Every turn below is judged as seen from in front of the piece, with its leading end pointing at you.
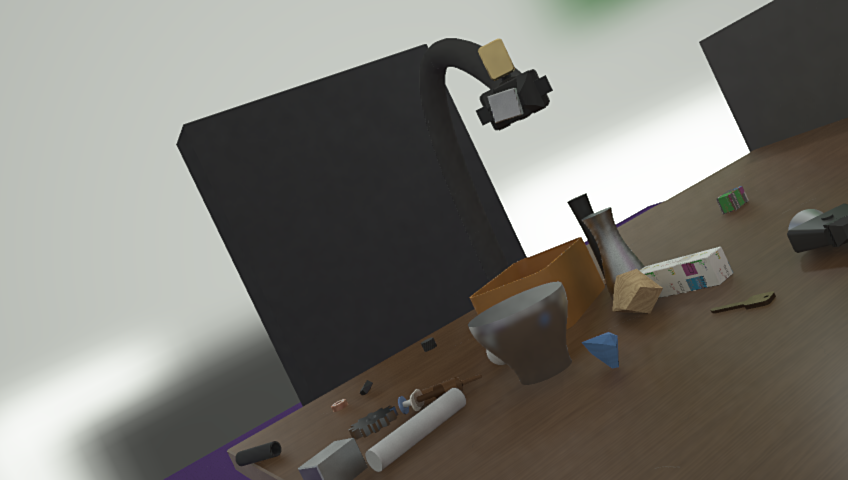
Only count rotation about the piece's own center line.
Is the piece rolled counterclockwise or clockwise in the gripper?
Clockwise
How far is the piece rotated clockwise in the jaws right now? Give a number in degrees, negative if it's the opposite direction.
+9
